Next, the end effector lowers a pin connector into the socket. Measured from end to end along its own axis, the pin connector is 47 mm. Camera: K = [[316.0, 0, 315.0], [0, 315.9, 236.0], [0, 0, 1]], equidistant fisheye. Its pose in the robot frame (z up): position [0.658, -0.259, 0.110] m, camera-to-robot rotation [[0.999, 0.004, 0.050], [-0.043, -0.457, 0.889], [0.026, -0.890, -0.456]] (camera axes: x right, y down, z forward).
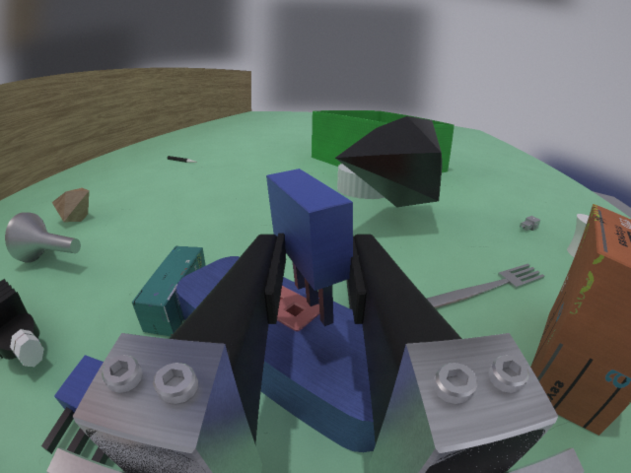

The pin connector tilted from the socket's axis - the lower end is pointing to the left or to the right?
right

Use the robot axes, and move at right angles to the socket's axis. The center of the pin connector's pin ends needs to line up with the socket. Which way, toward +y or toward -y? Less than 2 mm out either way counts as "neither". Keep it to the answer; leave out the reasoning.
+y

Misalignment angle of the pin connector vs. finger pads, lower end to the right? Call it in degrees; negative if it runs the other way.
3

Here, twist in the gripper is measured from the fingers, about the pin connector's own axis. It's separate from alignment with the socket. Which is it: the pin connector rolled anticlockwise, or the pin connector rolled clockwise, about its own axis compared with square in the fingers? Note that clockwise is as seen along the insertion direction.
anticlockwise

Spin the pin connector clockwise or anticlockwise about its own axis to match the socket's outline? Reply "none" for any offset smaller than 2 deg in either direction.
anticlockwise

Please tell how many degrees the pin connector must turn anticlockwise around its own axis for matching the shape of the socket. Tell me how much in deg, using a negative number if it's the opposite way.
27

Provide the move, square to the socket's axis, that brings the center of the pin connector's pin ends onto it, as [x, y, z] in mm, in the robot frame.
[-16.2, 13.3, 0.0]

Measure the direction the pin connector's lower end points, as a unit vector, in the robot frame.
[0.08, 0.03, -1.00]

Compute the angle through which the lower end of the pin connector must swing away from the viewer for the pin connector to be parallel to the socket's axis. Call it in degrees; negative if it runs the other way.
-2

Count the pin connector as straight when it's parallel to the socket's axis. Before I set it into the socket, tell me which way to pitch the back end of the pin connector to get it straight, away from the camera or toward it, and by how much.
Away from the camera by 2°

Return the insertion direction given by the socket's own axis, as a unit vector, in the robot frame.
[0.00, 0.00, -1.00]

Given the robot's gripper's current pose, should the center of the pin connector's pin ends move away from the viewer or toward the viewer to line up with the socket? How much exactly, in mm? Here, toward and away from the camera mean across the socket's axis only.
away, 14 mm

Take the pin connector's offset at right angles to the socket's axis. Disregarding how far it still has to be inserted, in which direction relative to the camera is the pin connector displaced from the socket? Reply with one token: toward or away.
toward
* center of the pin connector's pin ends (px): (312, 302)
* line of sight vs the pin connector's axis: 49 deg
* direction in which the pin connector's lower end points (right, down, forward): [0.06, 0.87, 0.49]
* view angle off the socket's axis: 52 deg
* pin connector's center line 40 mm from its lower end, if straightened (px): (315, 204)
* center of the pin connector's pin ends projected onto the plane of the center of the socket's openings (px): (312, 317)
